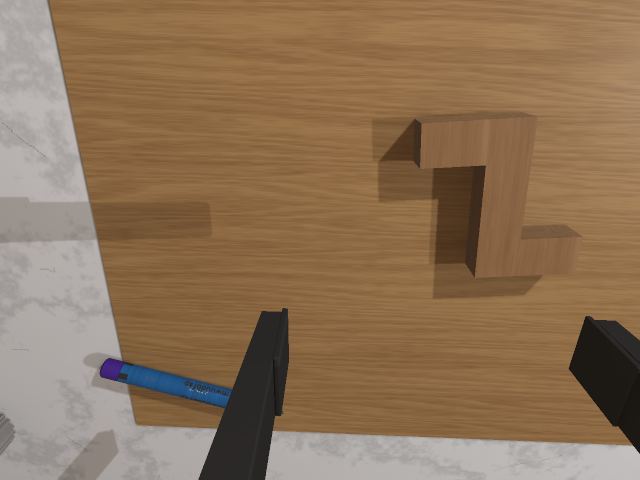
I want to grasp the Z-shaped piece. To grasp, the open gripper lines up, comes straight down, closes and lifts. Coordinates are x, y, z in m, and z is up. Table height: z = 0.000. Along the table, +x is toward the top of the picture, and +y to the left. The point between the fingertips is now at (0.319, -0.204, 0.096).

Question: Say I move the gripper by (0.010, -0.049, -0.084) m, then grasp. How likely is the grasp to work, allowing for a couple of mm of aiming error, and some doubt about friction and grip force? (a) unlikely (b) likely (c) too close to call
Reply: c
